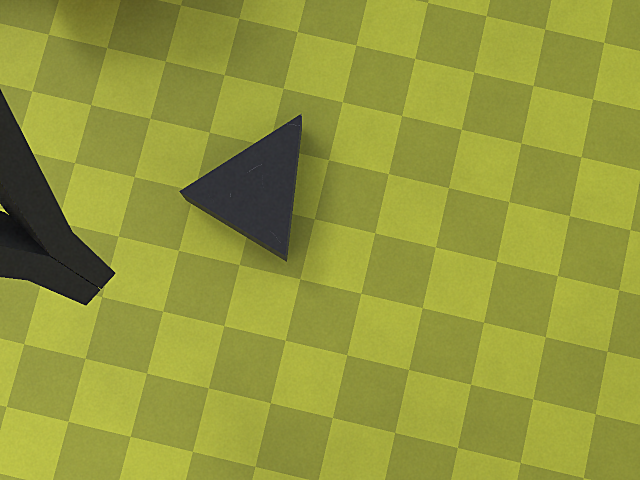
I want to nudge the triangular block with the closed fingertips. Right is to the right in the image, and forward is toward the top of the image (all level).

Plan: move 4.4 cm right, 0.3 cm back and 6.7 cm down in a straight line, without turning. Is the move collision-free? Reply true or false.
false
